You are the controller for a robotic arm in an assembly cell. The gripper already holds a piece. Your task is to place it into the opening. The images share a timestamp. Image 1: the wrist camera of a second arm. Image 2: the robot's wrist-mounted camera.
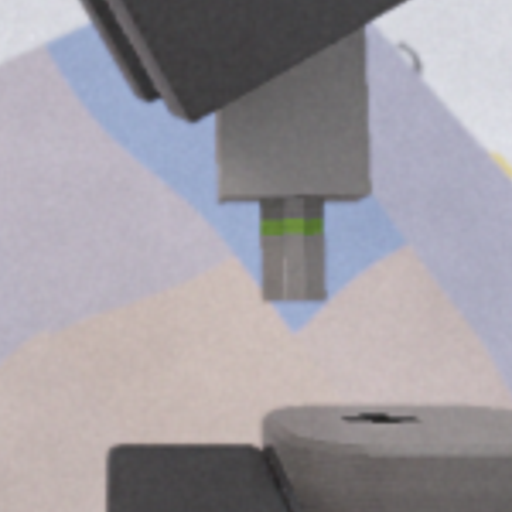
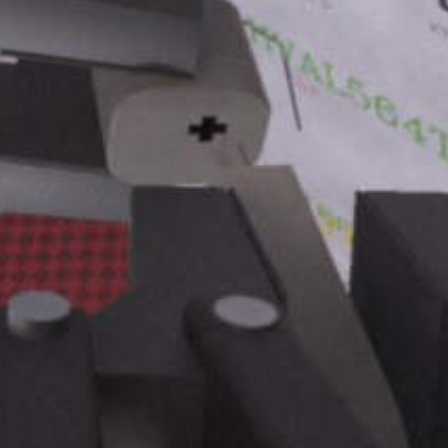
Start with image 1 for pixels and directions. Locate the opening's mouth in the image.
(380, 418)

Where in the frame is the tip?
(294, 301)

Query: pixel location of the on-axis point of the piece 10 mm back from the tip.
(289, 144)

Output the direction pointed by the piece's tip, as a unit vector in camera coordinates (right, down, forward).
[0.00, 0.99, -0.15]

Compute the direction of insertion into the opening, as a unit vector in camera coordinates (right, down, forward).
[0.00, 1.00, -0.07]

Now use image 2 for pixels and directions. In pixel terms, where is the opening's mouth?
(207, 129)

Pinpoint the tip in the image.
(223, 147)

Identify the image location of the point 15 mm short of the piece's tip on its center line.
(267, 259)

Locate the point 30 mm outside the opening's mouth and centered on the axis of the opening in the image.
(268, 356)

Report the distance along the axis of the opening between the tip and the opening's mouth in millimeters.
7 mm

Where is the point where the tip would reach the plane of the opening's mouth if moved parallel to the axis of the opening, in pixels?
(210, 98)

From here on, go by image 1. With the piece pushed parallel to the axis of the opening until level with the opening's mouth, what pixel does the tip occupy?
(295, 419)

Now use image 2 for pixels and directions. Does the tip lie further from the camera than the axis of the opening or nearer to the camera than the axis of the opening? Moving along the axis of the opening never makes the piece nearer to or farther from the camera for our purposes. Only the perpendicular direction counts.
nearer

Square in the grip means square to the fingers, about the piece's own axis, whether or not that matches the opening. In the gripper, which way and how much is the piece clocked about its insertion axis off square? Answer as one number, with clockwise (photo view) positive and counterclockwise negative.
6°

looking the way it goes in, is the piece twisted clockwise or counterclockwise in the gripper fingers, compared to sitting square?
clockwise

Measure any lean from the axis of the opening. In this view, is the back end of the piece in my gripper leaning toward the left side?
No

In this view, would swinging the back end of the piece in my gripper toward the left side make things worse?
No

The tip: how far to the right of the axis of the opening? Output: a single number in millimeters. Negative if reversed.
1

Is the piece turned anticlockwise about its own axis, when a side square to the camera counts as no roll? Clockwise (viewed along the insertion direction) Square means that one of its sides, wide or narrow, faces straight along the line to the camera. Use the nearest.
no

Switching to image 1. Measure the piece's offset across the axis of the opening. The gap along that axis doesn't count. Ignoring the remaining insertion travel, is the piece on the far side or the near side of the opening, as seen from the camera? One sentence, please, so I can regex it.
It is on the near side.

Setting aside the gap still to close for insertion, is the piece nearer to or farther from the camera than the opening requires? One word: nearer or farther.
nearer
